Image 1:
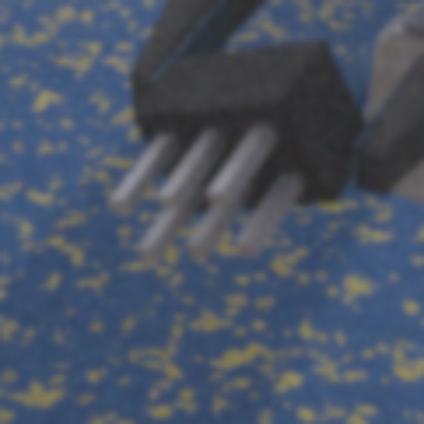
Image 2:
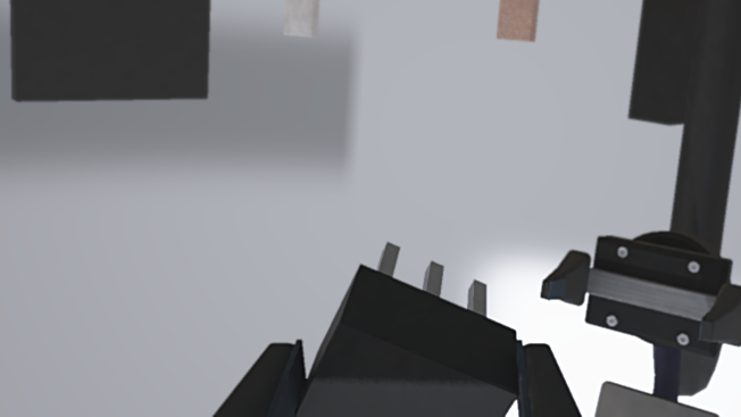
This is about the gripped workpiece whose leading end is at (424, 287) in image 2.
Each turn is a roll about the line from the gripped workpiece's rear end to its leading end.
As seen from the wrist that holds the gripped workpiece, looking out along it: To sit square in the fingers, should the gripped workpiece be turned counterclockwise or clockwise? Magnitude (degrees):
26° counterclockwise
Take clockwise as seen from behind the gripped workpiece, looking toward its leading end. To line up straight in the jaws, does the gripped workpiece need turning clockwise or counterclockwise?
counterclockwise
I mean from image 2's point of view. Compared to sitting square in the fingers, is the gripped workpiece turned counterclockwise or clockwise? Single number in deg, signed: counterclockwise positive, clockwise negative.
-26
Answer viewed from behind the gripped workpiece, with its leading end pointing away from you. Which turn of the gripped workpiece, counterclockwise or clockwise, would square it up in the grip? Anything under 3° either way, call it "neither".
counterclockwise
